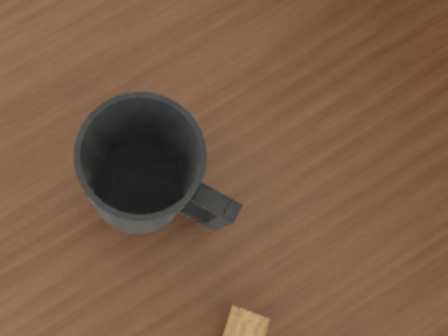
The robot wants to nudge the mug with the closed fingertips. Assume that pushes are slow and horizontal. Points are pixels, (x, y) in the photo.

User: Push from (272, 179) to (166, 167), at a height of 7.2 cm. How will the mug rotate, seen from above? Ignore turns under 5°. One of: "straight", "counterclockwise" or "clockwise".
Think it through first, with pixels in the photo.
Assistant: In the photo, it goes mostly left.
The center of mass is at (147, 179). Projected to the push's height, it's at (148, 169).
The push's line passes through the center of mass.
Pushing left, through the center of mass, slides it with almost no turn.
Answer: straight
